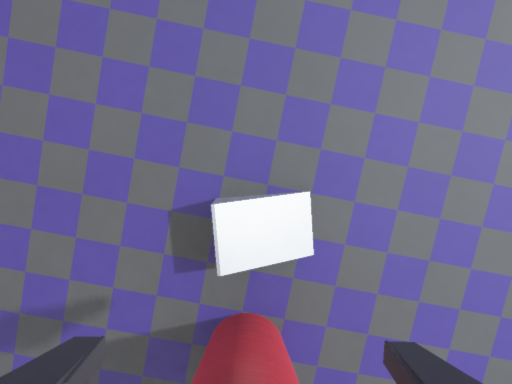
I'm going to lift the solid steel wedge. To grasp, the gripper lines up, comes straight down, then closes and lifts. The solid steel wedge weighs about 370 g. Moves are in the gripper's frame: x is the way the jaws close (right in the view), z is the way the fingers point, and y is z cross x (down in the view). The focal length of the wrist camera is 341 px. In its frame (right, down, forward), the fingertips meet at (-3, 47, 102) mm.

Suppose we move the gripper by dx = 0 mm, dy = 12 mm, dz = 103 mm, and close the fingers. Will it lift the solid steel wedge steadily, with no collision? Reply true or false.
false

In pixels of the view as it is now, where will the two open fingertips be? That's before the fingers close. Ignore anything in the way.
(177, 270) and (315, 273)

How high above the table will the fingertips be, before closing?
29 mm

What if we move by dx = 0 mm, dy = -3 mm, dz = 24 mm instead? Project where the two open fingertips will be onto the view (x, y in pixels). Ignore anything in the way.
(133, 302) and (358, 307)

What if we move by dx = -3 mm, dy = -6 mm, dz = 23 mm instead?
(124, 296) and (353, 300)

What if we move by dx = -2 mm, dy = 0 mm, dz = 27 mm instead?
(130, 307) and (351, 311)

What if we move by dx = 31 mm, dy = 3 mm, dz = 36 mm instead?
(219, 305) and (422, 309)

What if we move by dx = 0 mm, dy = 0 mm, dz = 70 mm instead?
(164, 269) and (329, 272)

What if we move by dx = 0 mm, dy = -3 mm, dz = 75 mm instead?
(167, 261) and (327, 264)

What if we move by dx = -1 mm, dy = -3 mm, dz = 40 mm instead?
(144, 285) and (344, 289)
